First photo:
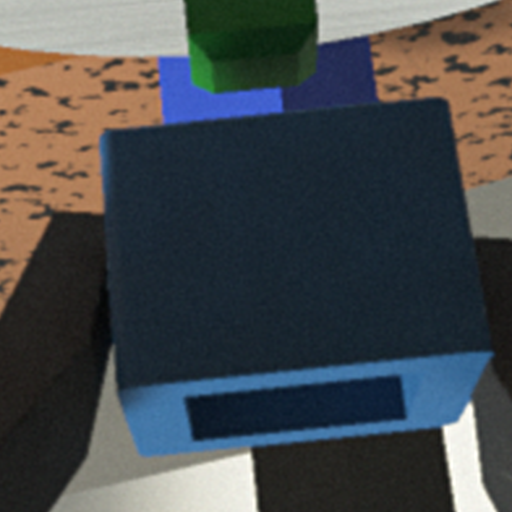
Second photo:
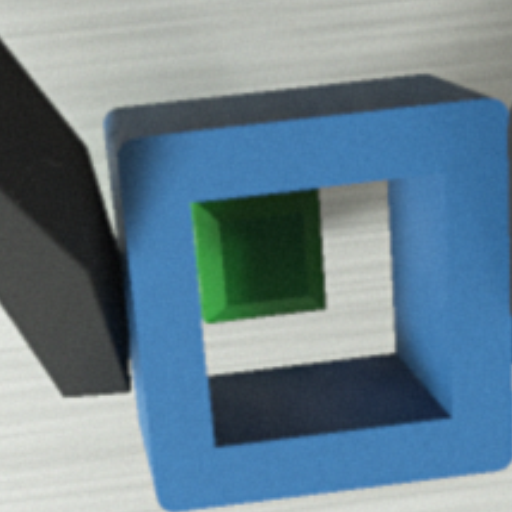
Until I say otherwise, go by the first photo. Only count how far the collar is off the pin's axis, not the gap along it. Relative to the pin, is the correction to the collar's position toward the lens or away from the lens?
Away from the lens
